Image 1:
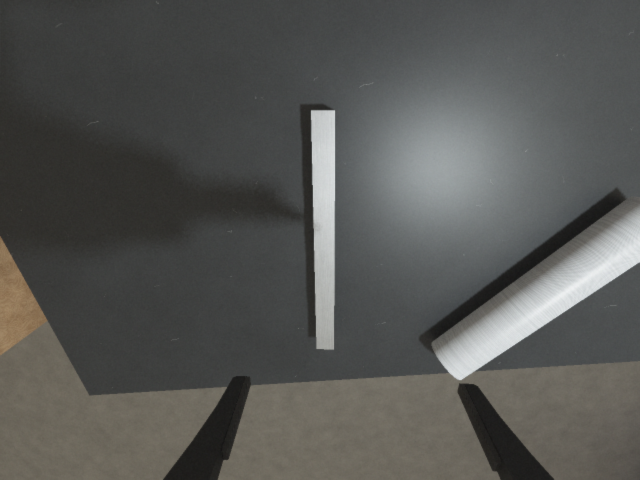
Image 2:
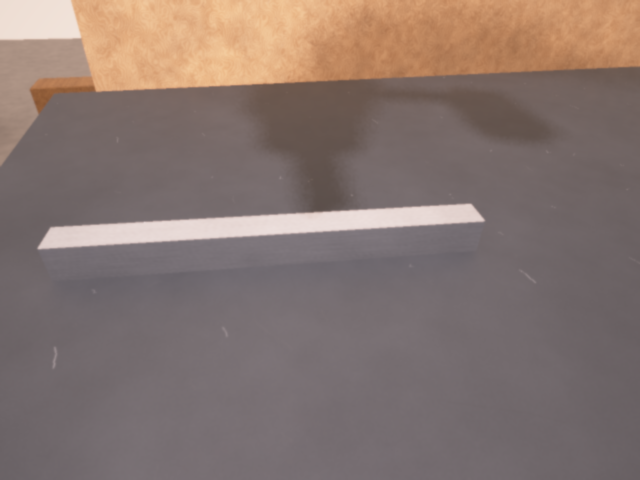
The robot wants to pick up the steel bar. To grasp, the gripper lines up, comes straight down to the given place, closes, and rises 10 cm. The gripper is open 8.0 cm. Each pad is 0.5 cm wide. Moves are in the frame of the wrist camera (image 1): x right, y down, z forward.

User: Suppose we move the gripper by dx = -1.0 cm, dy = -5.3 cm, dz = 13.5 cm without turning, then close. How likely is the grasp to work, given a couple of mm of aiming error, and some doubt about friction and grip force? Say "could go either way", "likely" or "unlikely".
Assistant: likely

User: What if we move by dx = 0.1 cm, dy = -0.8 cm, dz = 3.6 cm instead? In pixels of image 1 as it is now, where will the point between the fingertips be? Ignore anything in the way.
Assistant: (347, 333)

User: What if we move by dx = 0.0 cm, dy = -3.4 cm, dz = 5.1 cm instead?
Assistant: (343, 278)

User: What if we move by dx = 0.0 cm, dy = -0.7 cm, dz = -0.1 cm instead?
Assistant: (353, 366)

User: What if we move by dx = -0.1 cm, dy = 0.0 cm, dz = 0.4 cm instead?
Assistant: (349, 378)

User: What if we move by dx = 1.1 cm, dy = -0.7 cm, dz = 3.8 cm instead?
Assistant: (366, 334)

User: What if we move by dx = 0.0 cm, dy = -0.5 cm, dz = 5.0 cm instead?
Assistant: (343, 331)

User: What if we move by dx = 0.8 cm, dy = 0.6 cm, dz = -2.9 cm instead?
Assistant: (390, 450)

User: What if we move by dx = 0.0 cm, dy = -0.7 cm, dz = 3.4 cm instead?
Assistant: (345, 337)
